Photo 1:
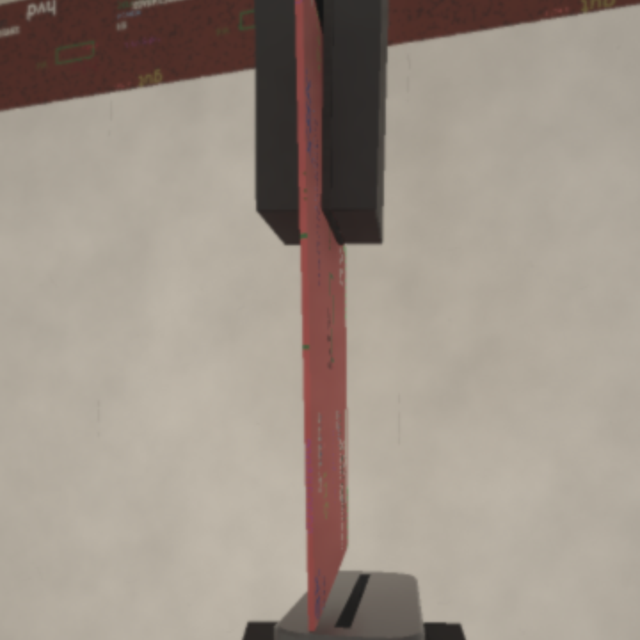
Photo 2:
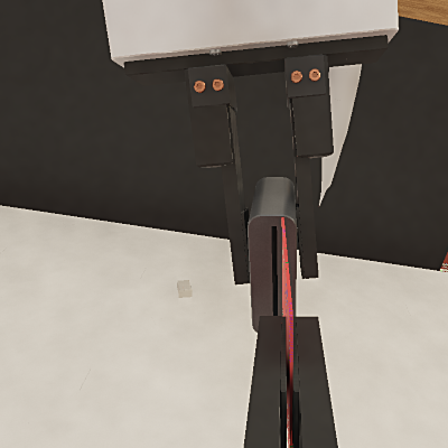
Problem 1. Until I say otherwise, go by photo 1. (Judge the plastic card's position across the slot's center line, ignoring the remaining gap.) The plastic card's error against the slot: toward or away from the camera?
Toward

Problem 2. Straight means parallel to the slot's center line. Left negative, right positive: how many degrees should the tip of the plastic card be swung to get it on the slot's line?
-2.3°

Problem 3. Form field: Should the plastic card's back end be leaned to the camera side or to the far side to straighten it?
The back end should be leaned 7.0° to the far side.

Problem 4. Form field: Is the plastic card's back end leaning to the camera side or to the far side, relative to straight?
The back end leans 7.0° to the camera side.

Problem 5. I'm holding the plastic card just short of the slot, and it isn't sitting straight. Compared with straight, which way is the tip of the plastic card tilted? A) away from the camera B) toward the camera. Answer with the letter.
A

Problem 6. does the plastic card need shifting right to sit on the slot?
yes
